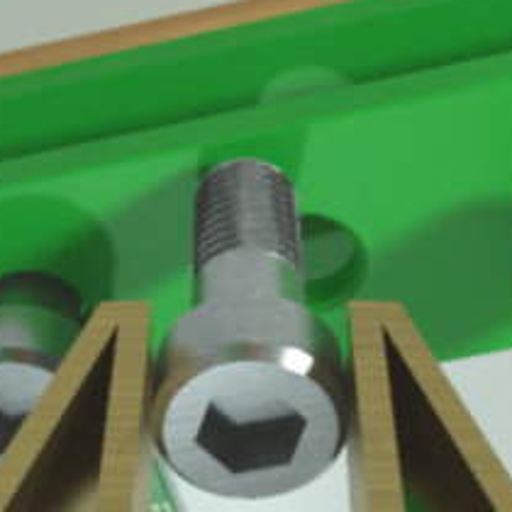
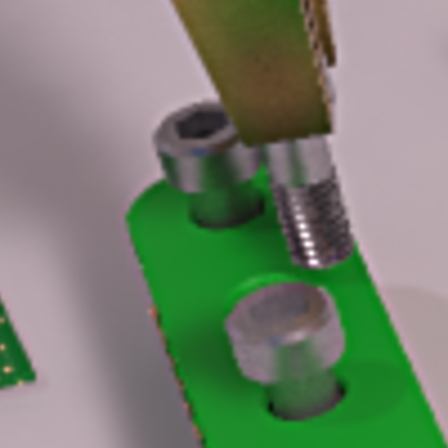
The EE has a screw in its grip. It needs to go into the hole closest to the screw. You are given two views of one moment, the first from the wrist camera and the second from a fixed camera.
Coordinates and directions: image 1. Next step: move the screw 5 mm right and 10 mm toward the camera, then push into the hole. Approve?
No. That move goes the wrong way. Move the screw 5 mm right and 10 mm away from the camera. Then push it straight in.
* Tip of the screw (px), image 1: (245, 200)
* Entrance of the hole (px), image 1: (303, 265)
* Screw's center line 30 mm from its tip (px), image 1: (250, 406)
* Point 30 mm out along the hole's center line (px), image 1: (315, 477)
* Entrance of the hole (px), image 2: (265, 297)
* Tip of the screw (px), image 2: (323, 252)
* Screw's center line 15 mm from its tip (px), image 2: (300, 168)
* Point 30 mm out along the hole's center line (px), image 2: (212, 126)
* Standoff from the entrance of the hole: 3 mm
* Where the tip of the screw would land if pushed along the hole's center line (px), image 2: (328, 267)
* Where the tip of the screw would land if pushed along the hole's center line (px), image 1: (245, 185)

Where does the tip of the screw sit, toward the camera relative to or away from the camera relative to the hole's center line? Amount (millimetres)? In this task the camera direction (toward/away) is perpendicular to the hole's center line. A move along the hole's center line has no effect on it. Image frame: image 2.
Away, 4 mm

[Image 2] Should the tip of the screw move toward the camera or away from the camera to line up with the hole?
Toward

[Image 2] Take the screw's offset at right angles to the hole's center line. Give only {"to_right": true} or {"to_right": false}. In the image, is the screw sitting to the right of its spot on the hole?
{"to_right": true}
